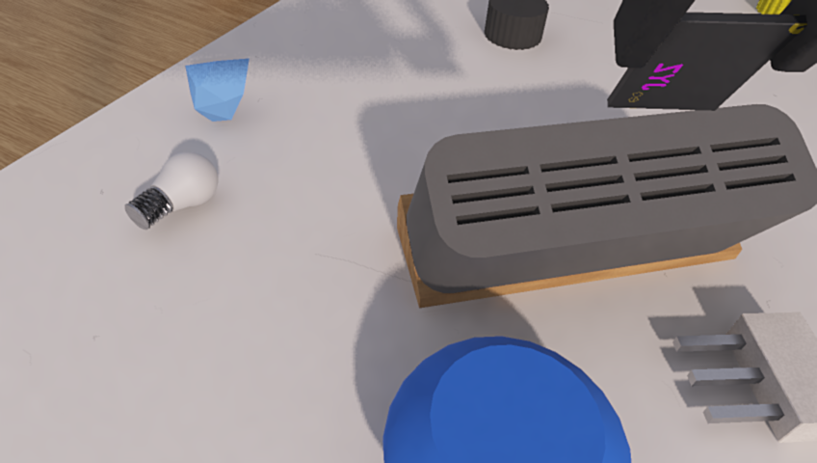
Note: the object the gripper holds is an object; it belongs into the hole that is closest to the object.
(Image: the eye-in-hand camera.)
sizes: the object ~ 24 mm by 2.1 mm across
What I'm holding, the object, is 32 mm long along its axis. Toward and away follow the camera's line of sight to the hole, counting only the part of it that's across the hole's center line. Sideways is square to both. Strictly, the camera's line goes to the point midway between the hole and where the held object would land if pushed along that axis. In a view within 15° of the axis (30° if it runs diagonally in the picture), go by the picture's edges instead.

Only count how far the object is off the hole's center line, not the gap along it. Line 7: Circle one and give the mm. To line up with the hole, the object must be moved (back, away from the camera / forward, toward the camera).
Forward, toward the camera, 1.0 mm
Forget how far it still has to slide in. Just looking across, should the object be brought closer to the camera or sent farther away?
closer
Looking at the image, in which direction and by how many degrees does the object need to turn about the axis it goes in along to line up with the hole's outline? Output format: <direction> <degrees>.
counterclockwise 12
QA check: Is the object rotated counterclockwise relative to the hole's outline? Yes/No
No
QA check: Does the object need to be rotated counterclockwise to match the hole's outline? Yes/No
Yes
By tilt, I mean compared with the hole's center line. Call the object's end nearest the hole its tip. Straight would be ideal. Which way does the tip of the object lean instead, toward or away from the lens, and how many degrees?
Away from the lens, 9°
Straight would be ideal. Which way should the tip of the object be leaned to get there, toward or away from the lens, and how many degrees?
Toward the lens, 9°
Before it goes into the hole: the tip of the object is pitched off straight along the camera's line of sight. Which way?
Away from the lens
